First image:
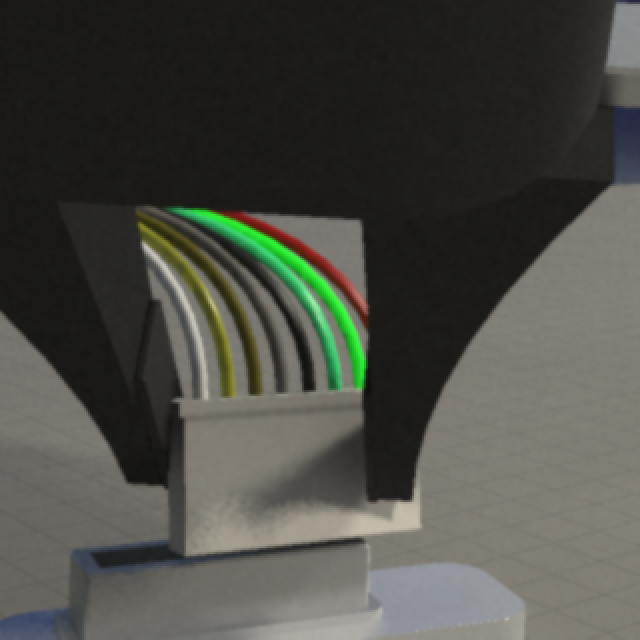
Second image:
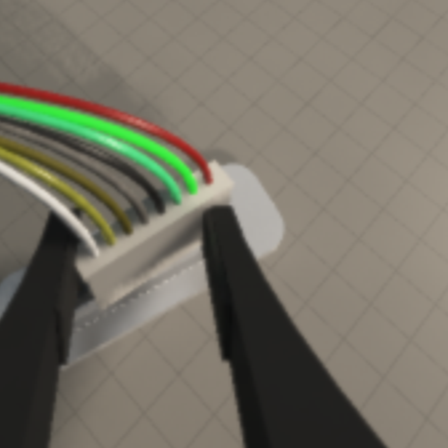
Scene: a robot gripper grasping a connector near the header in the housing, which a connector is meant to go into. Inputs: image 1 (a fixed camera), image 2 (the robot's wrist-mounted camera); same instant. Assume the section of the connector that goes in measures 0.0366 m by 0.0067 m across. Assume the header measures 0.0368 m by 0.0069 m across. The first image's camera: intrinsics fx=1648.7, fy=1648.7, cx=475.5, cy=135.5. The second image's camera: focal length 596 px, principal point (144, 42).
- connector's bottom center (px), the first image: (298, 539)
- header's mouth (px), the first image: (222, 546)
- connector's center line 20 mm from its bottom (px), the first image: (296, 399)
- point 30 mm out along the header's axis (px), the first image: (228, 340)
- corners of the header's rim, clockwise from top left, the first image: (88, 552), (334, 526), (351, 540), (99, 568)
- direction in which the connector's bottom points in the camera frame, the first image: [0.02, 1.00, -0.08]
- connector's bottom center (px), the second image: (160, 256)
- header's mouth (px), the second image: (116, 261)
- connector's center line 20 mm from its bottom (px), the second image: (153, 218)
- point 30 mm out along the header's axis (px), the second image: (106, 224)
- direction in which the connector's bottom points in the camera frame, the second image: [0.09, 0.67, 0.73]
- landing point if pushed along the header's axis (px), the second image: (160, 257)
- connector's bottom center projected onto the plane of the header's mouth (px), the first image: (297, 547)
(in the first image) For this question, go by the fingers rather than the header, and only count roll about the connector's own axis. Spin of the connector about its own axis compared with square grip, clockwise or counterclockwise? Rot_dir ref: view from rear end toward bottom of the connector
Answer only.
counterclockwise
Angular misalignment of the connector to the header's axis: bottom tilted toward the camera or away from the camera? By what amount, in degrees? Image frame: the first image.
toward, 9.4 degrees
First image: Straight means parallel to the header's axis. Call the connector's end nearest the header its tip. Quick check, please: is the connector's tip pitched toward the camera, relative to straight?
Yes
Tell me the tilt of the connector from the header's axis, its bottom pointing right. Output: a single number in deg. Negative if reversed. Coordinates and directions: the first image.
2.4
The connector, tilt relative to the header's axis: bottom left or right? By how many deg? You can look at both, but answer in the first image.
right, 2.4 degrees
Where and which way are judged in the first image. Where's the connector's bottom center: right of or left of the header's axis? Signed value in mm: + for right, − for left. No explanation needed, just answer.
11
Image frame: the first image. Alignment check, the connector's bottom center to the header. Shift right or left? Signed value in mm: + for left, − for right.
11
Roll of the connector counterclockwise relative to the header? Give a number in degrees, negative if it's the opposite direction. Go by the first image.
5.4
